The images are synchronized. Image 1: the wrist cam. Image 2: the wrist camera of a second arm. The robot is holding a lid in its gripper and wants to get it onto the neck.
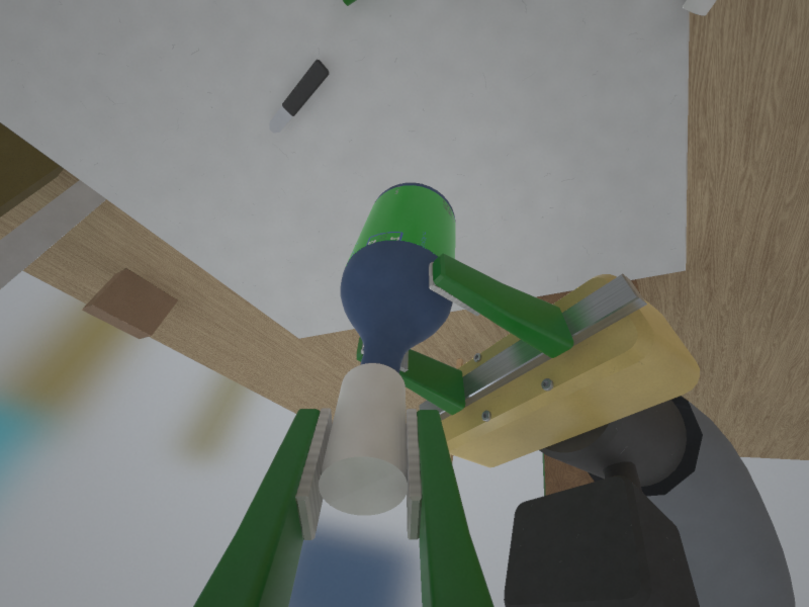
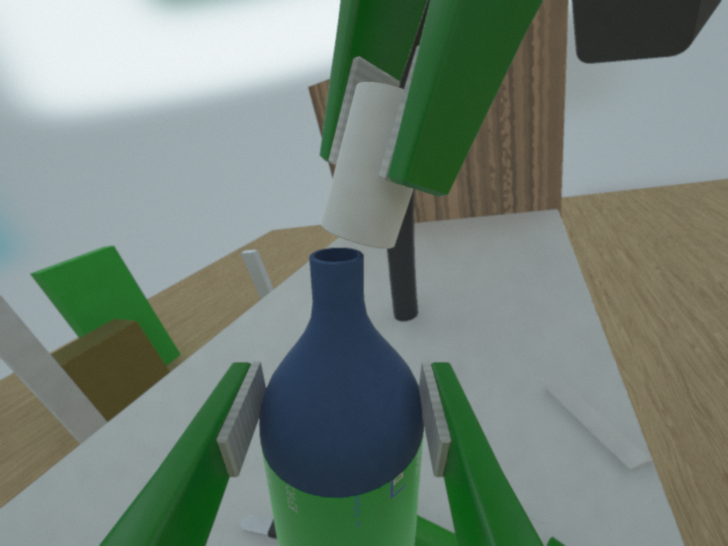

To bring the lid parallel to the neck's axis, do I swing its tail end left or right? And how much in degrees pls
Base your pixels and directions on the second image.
left, 17°
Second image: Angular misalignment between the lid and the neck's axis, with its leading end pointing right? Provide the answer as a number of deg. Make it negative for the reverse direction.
-17
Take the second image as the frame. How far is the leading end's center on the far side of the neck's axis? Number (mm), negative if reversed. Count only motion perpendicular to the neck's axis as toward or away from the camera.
2.7
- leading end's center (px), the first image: (373, 388)
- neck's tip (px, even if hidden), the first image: (375, 388)
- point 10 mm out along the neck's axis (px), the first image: (368, 418)
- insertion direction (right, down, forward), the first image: [0.12, -0.65, 0.75]
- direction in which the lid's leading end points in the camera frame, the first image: [-0.02, -0.43, 0.90]
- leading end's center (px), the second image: (357, 235)
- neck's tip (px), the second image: (336, 254)
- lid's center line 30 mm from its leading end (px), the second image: (396, 104)
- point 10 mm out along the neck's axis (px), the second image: (334, 213)
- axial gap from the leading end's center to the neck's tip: 4.0 mm
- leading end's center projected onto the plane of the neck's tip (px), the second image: (358, 250)
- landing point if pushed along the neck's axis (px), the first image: (376, 377)
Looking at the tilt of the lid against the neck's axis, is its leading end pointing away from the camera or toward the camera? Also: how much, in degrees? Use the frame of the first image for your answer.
away, 17°
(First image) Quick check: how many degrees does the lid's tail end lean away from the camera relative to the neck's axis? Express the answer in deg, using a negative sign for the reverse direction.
-17
